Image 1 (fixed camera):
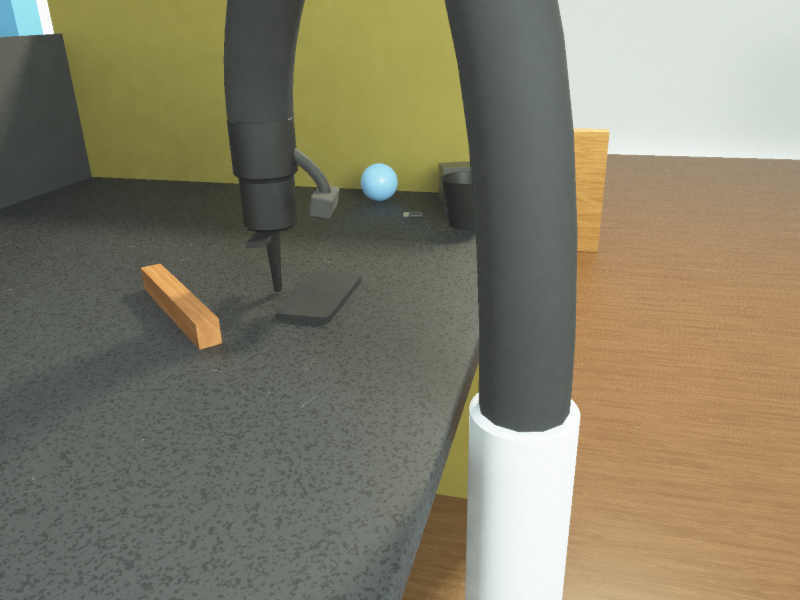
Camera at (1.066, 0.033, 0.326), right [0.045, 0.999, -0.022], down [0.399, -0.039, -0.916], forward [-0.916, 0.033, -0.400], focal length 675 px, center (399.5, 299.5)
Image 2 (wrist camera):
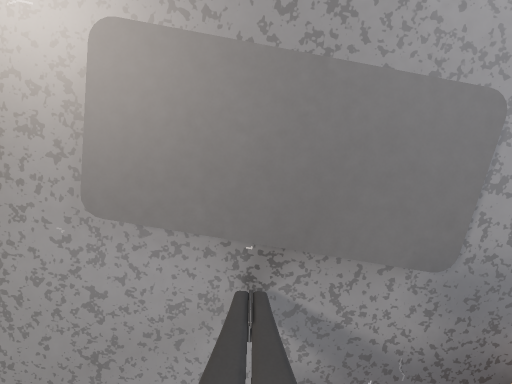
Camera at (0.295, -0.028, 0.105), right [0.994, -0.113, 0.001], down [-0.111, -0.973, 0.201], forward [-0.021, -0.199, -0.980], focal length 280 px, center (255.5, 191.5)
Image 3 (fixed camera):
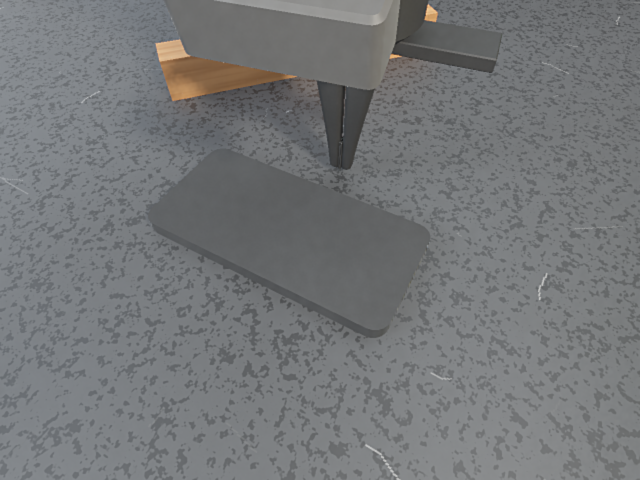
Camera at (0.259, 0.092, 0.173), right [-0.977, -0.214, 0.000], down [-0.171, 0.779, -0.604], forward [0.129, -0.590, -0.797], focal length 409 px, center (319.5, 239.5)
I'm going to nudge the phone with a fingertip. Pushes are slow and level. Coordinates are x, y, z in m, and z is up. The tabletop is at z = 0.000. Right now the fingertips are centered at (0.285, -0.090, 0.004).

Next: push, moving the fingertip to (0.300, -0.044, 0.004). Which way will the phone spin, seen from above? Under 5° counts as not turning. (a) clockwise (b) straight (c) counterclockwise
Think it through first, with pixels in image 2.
The push goes from (250, 298) to (276, 178).
In image 2, it goes mostly up.
The center of mass is at (286, 155).
The push's line passes through the center of mass.
Pushing up, through the center of mass, slides it with almost no turn.
Answer: b

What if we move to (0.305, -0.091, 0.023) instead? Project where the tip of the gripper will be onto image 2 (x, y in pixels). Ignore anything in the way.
(309, 325)

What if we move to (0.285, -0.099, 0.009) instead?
(253, 323)

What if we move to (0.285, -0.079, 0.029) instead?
(244, 310)
